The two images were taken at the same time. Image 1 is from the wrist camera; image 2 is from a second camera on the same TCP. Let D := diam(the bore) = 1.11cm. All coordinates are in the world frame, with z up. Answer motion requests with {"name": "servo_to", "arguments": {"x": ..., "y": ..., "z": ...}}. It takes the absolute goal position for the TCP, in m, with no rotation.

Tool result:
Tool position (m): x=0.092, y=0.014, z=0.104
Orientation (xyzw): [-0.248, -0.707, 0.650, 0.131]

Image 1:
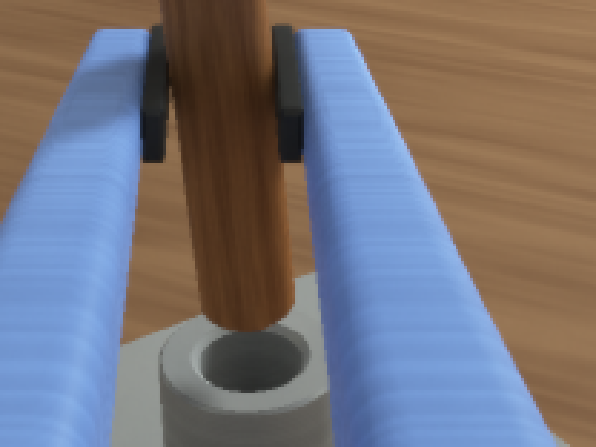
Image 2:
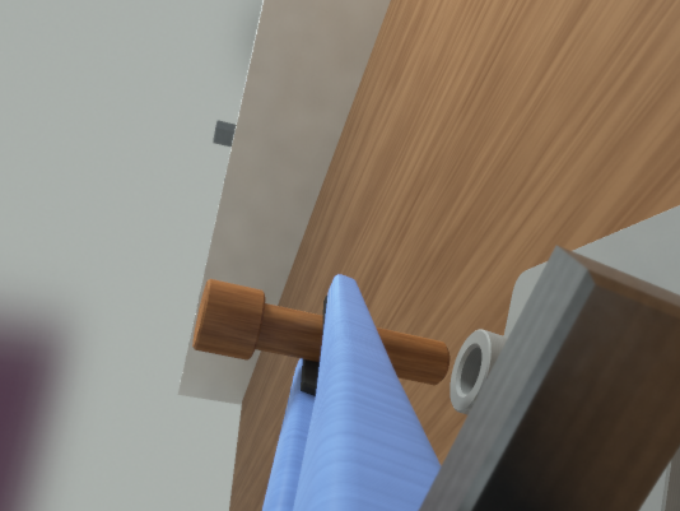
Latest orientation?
[-0.248, -0.707, 0.650, 0.131]

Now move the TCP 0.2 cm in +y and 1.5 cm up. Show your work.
Now at x=0.092, y=0.014, z=0.104
Move by x=0.000, y=0.002, z=0.015
x: 0.092 + 0.000 = 0.092
y: 0.014 + 0.002 = 0.016
z: 0.104 + 0.015 = 0.119
Answer: {"name": "servo_to", "arguments": {"x": 0.092, "y": 0.016, "z": 0.119}}
